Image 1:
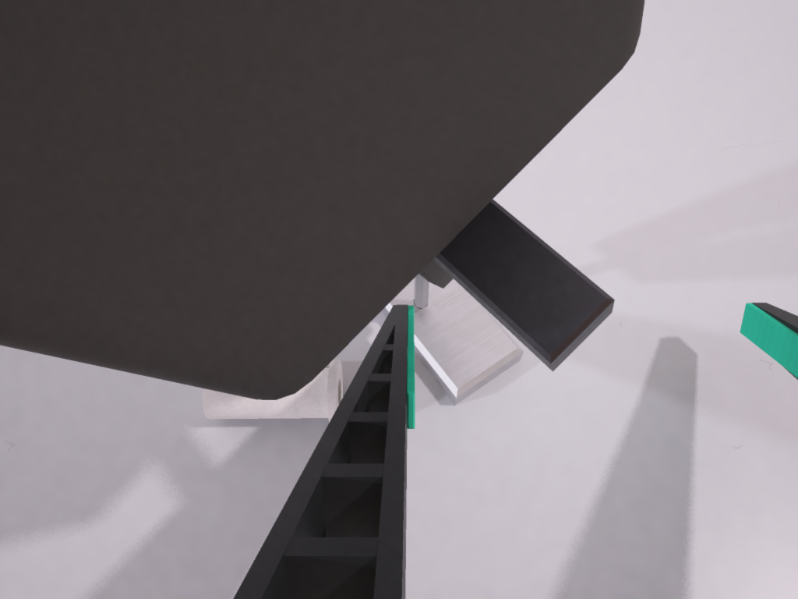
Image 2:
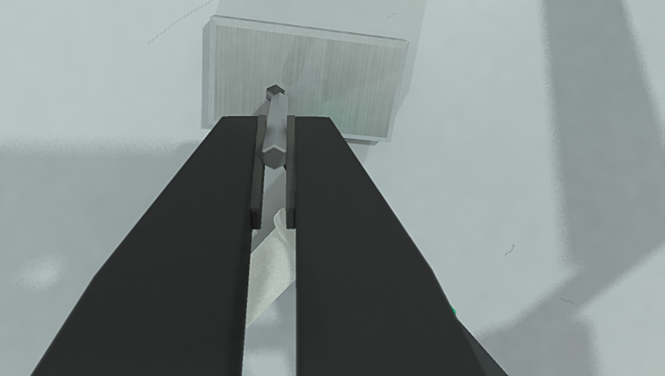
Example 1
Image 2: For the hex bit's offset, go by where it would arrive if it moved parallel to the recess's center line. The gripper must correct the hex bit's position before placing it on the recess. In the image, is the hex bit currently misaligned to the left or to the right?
To the right
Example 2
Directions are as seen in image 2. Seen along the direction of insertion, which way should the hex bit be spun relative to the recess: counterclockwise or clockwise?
It should be spun clockwise.
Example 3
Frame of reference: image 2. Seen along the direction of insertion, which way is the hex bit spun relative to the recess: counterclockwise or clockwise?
It's spun counterclockwise.
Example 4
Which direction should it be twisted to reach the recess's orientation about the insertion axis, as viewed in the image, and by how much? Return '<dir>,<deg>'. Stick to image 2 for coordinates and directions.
clockwise,6
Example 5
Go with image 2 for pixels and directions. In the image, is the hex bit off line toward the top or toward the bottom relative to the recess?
Toward the bottom
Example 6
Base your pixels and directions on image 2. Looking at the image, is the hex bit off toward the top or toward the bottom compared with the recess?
It's off toward the bottom of the image.
